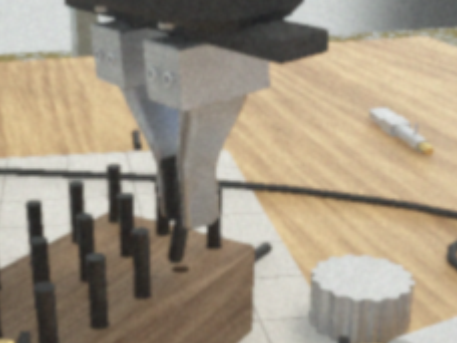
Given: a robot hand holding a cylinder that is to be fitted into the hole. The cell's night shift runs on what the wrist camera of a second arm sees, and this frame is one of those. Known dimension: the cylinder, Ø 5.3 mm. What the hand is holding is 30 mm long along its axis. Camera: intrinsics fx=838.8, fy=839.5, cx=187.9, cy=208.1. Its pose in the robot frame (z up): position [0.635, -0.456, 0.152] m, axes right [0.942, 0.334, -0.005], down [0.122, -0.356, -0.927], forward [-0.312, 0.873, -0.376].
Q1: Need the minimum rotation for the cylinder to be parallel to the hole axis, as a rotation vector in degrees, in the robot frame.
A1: [5, -9, 0]
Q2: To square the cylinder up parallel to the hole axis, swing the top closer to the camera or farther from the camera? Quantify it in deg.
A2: Hard to tell from this view: probably between 22 degrees closer and 8 degrees farther. I'd look again from closer, or from another side.
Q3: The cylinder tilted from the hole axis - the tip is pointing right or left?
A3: Left
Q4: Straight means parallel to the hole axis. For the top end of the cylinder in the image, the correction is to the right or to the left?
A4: left
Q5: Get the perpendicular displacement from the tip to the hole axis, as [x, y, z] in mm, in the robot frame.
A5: [1.4, 1.7, 0.0]
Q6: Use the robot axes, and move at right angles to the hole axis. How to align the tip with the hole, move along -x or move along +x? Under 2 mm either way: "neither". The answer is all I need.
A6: neither
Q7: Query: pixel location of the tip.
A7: [174, 263]
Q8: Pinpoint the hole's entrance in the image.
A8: [180, 269]
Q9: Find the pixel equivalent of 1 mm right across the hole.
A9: 3.1
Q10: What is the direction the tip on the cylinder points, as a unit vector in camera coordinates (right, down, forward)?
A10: [-0.17, 0.92, 0.34]
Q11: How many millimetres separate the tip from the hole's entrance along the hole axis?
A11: 3 mm
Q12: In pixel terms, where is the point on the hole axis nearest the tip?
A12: [180, 261]
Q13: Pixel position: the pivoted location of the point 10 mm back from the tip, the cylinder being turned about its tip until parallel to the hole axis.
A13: [173, 234]
